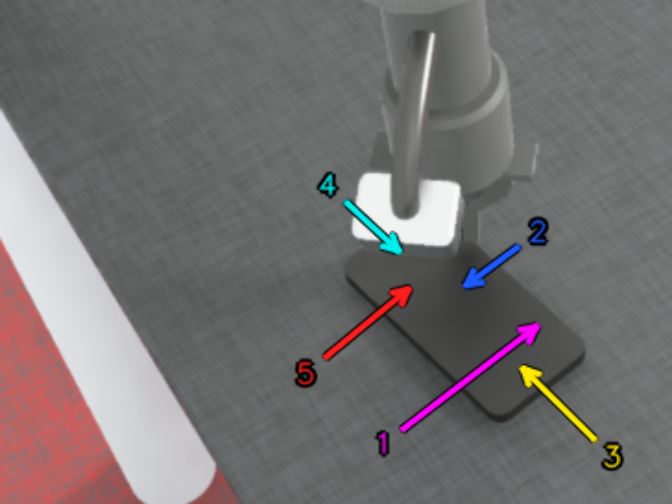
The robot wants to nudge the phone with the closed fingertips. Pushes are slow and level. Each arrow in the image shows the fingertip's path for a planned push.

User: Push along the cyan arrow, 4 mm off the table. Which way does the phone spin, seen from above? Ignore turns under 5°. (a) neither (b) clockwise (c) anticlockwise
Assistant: a
